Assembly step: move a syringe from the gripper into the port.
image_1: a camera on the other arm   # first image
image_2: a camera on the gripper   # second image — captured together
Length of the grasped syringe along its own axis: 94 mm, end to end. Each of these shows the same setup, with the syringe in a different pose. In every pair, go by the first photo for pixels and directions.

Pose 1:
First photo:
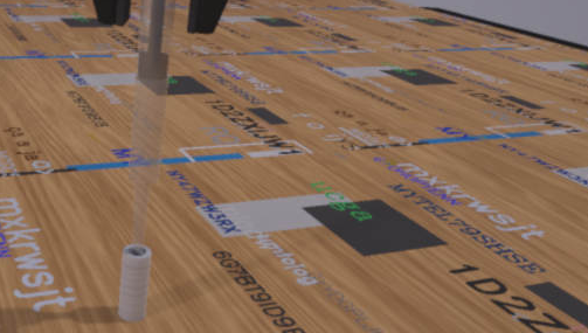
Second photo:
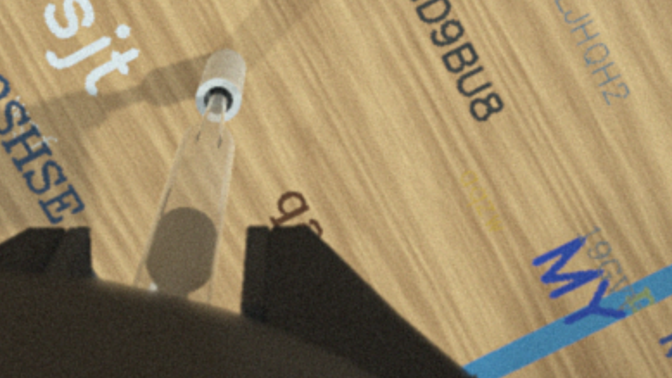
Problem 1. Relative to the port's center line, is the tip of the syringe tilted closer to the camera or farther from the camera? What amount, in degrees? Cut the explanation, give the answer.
0 deg

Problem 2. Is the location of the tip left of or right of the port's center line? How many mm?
0 mm

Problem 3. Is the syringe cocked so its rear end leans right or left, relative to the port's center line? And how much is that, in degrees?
0 deg

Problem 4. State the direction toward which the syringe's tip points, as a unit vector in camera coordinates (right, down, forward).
[-0.07, 0.92, 0.39]

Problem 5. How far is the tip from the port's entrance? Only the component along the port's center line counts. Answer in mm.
1 mm

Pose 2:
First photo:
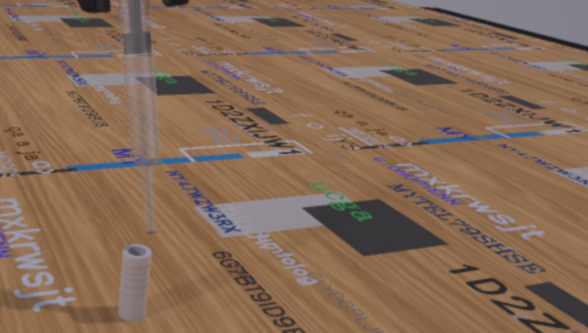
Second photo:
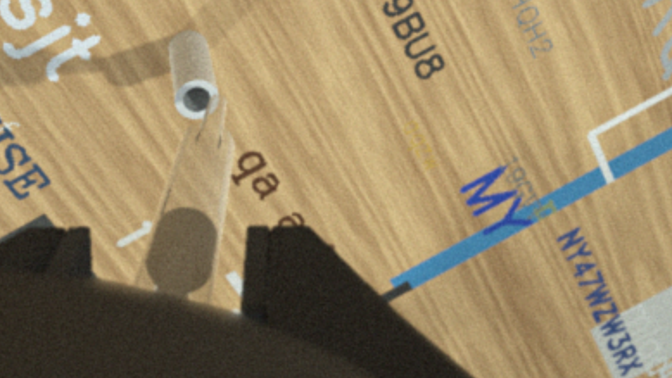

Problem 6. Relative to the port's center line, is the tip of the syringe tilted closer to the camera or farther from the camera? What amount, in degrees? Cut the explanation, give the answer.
closer, 14 deg

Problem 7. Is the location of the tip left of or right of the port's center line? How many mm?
right, 4 mm

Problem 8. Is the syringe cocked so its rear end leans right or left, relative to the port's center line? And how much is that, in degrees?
left, 9 deg

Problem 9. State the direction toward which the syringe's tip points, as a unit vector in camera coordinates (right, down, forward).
[0.08, 0.98, 0.16]

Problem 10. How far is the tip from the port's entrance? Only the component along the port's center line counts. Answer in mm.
6 mm

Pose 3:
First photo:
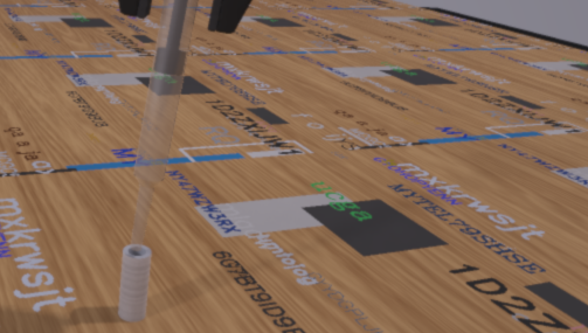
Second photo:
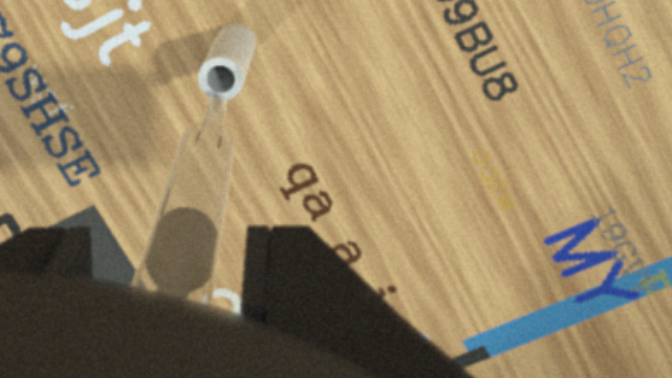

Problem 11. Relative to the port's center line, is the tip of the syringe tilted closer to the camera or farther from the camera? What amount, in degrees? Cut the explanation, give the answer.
closer, 4 deg

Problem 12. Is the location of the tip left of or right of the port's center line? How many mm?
left, 1 mm

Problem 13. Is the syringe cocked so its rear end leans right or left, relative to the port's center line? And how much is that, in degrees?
right, 5 deg

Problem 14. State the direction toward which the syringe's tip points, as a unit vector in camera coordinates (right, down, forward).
[-0.16, 0.93, 0.33]

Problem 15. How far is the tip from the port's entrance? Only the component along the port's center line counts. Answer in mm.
3 mm

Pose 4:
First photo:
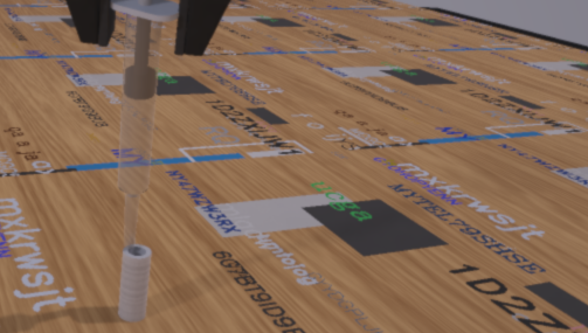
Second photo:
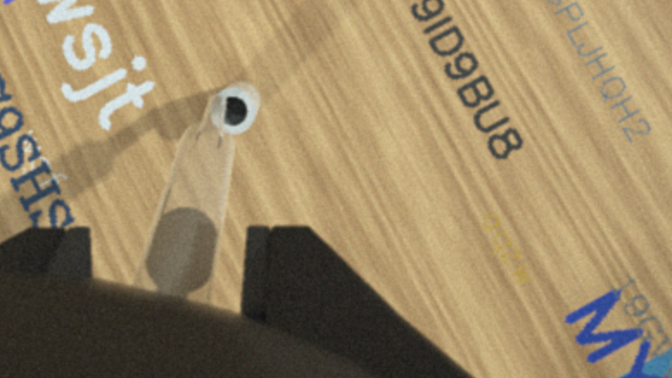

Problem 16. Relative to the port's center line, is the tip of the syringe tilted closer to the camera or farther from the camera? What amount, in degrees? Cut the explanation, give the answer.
farther, 13 deg

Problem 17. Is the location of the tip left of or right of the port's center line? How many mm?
left, 3 mm

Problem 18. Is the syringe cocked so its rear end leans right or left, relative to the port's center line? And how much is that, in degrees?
0 deg

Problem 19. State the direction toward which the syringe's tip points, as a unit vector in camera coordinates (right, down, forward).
[-0.05, 0.80, 0.60]

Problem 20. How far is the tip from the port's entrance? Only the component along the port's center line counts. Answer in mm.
1 mm
